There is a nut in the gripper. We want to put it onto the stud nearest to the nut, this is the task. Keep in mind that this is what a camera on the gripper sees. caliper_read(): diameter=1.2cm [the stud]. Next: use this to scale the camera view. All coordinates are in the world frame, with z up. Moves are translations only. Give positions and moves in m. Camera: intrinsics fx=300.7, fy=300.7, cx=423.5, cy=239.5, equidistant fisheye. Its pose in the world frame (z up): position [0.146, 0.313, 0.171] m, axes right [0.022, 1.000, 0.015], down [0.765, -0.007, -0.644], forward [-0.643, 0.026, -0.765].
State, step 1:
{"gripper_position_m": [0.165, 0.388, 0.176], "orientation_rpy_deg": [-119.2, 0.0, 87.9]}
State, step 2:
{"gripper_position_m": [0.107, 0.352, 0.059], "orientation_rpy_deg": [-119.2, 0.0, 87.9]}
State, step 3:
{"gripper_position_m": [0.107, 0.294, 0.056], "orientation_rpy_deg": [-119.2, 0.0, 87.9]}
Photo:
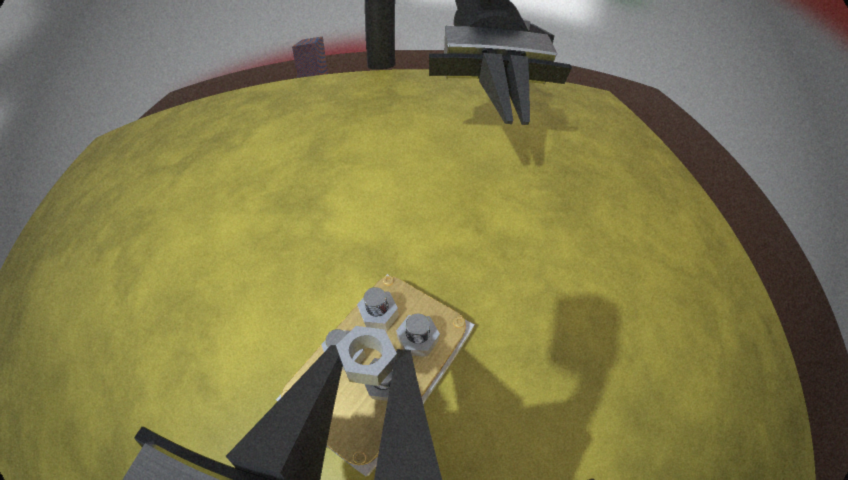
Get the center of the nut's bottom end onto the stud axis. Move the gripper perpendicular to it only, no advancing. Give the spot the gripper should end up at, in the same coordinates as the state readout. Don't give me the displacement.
[0.106, 0.297, 0.056]
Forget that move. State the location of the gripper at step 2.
[0.107, 0.352, 0.059]
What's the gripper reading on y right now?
0.294 m
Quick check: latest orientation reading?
[-119.2, 0.0, 87.9]
